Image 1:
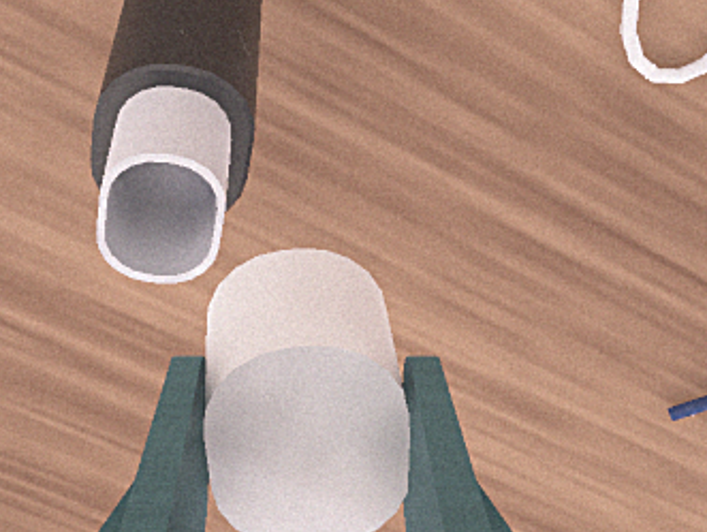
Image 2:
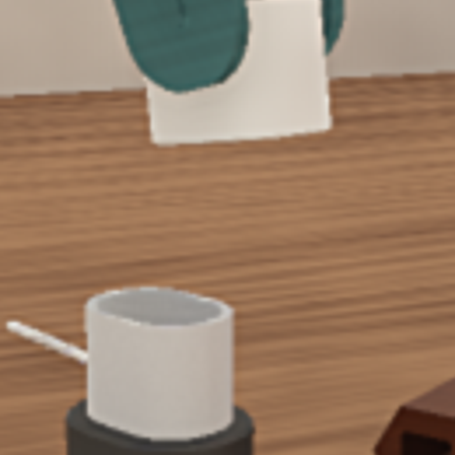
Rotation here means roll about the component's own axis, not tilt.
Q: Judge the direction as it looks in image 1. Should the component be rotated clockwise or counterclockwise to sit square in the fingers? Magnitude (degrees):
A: clockwise, 4°
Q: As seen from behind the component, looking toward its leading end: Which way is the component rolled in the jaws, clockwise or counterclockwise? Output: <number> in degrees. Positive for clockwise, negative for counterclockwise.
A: -4
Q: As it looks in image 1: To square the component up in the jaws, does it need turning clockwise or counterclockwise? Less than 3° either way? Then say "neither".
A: clockwise
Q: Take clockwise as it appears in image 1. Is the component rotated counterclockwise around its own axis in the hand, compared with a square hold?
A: yes
